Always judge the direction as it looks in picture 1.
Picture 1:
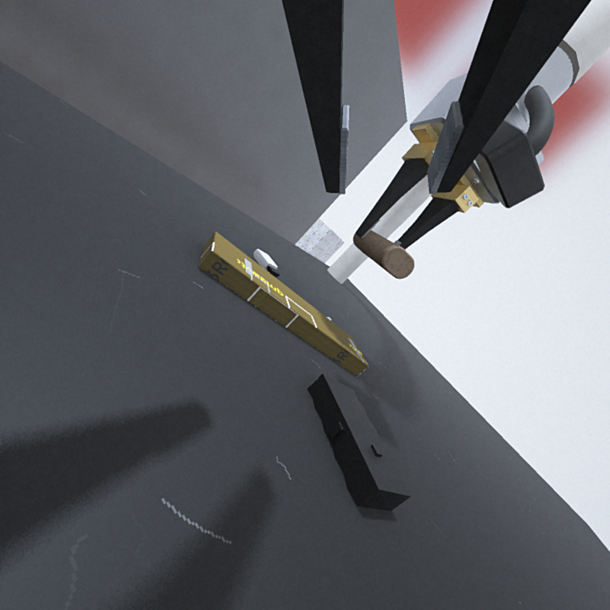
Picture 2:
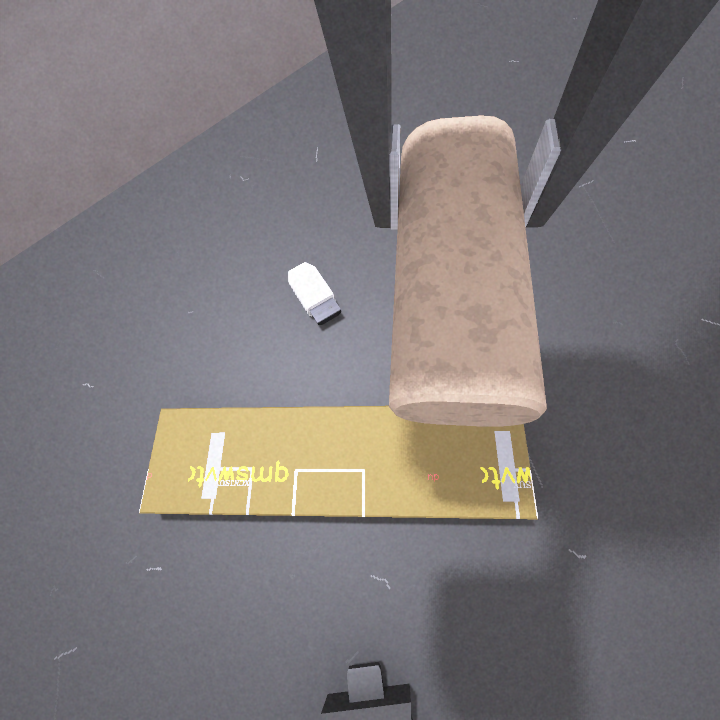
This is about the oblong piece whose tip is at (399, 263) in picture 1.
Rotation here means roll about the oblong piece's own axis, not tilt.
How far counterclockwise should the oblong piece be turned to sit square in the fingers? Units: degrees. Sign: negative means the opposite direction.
-2
